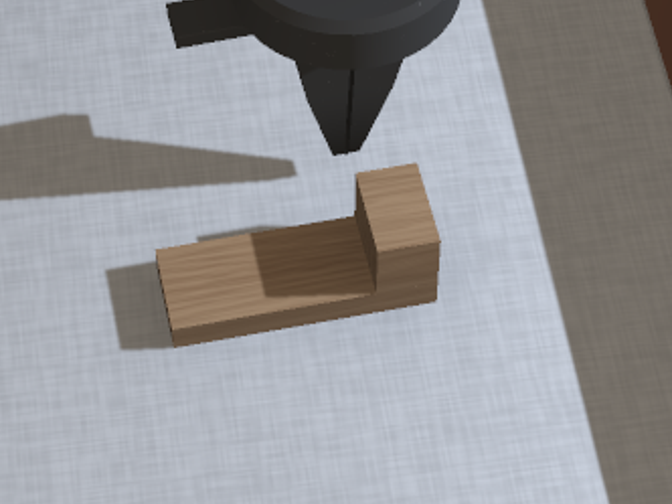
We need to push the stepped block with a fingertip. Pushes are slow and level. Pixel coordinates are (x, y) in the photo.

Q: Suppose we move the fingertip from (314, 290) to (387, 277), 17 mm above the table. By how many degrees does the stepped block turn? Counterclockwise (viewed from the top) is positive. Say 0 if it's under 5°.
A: 8
